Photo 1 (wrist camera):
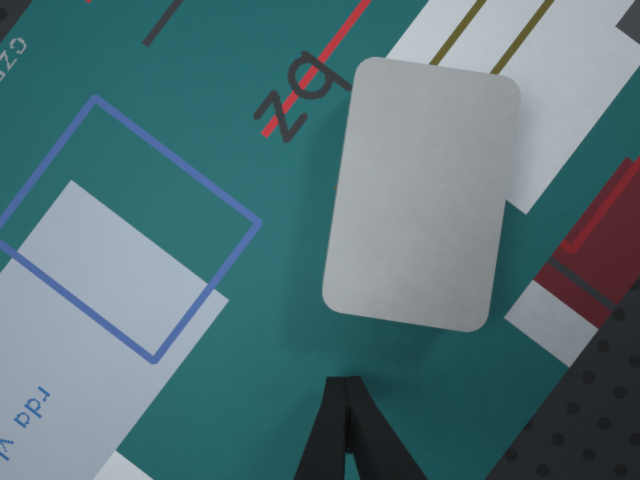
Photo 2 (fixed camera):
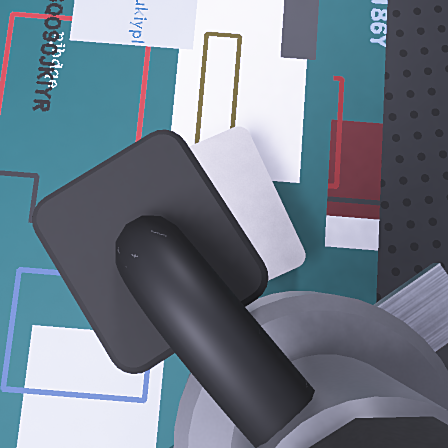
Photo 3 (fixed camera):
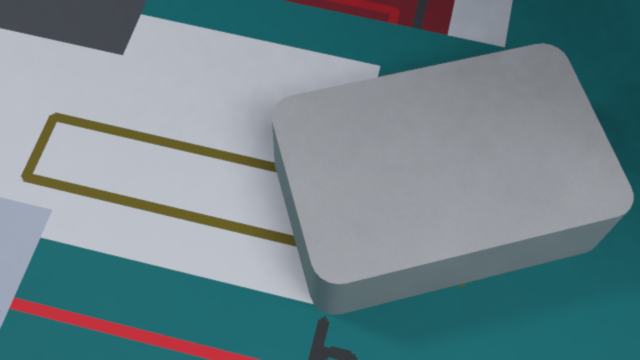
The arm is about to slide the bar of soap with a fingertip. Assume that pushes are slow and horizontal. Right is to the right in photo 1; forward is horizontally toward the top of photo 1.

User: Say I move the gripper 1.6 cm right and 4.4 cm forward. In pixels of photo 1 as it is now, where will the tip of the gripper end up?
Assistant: (386, 282)

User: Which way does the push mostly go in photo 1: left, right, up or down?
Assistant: up

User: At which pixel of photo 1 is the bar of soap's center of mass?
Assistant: (412, 198)

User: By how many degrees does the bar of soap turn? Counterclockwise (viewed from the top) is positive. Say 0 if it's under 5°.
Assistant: 0

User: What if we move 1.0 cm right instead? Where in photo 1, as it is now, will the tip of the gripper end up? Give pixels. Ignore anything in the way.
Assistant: (370, 396)
